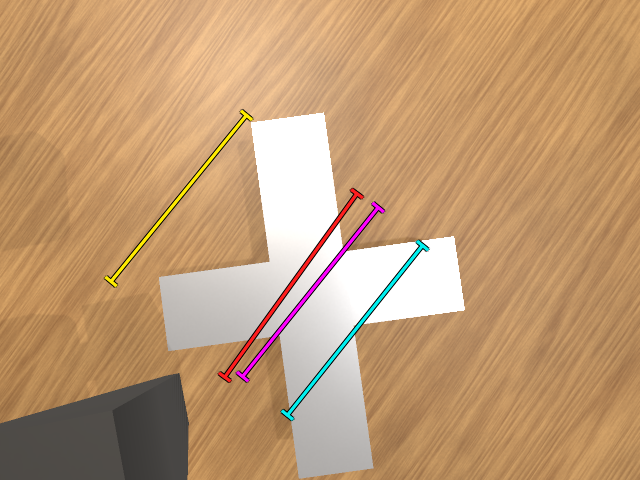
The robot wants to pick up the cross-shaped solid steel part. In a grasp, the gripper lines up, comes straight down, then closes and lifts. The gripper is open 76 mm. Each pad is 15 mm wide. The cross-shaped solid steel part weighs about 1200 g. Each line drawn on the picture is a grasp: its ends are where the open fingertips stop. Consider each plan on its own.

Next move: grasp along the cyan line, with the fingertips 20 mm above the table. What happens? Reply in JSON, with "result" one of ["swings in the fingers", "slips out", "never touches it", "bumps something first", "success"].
{"result": "bumps something first"}

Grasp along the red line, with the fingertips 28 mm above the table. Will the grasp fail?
No

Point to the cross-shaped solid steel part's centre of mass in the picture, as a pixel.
(312, 289)

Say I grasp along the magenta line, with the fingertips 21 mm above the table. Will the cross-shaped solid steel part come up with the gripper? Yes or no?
Yes
